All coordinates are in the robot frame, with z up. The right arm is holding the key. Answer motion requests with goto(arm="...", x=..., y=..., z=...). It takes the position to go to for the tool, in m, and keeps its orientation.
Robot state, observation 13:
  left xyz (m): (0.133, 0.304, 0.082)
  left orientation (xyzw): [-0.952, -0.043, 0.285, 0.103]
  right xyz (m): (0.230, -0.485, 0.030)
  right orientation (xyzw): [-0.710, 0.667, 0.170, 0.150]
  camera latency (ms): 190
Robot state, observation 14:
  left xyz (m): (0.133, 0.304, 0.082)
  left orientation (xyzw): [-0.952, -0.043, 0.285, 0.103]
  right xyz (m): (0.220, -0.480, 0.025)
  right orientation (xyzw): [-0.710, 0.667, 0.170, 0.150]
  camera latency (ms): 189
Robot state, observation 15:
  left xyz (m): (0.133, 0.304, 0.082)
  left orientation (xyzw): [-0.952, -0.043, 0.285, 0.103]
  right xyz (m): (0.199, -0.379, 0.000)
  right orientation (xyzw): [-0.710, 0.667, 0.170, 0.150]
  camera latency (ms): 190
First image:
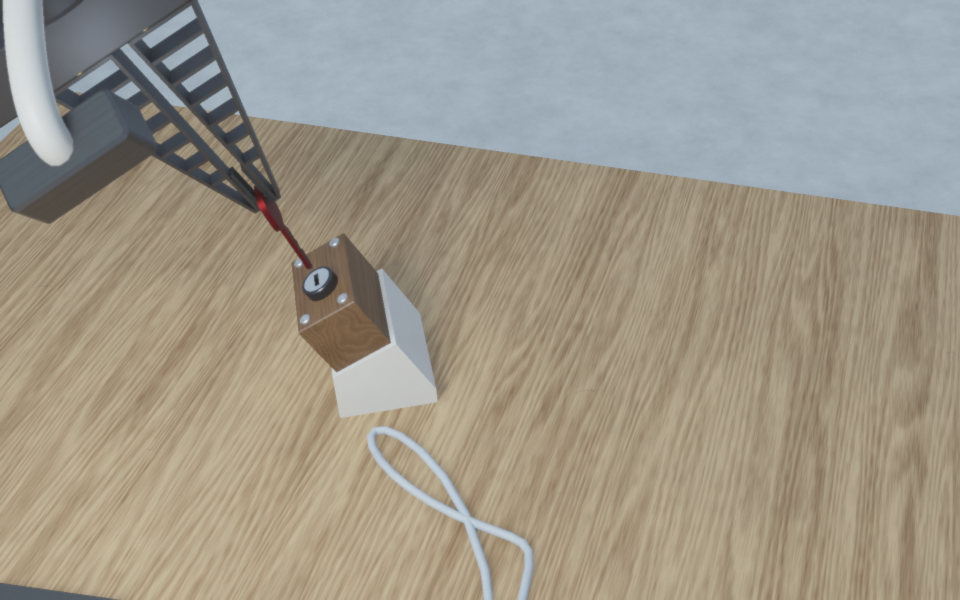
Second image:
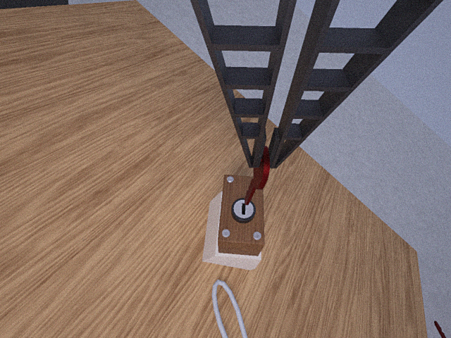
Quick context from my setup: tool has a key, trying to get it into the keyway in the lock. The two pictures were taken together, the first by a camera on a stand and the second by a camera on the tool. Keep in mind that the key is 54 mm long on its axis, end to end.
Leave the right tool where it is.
goto(arm="right", x=0.199, y=-0.379, z=0.000)
